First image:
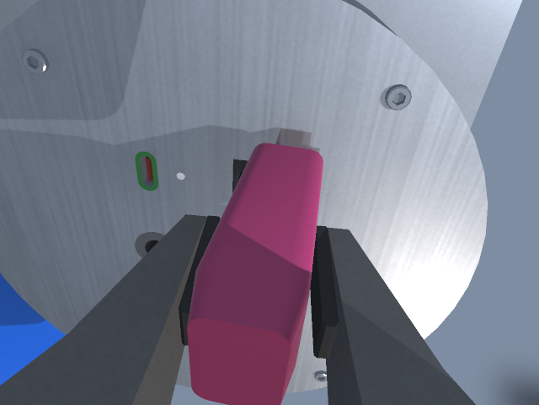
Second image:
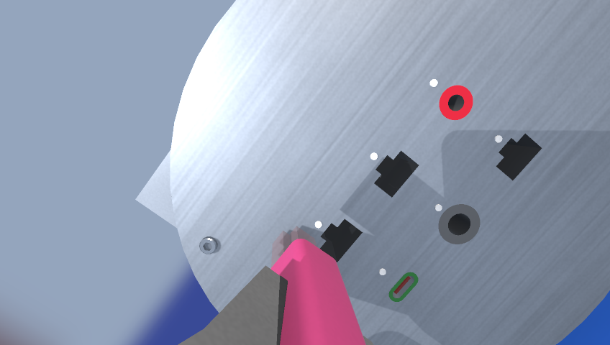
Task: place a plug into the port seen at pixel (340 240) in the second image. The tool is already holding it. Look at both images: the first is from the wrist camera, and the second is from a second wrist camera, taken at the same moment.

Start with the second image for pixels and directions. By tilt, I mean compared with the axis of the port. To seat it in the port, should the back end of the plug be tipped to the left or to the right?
left
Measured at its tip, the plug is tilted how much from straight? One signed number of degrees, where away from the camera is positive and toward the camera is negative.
-4°
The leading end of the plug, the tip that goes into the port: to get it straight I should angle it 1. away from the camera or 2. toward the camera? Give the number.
1
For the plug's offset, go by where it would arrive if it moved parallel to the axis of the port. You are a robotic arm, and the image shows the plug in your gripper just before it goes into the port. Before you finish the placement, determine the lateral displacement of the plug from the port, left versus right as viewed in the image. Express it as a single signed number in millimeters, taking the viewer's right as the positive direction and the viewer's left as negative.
-14 mm
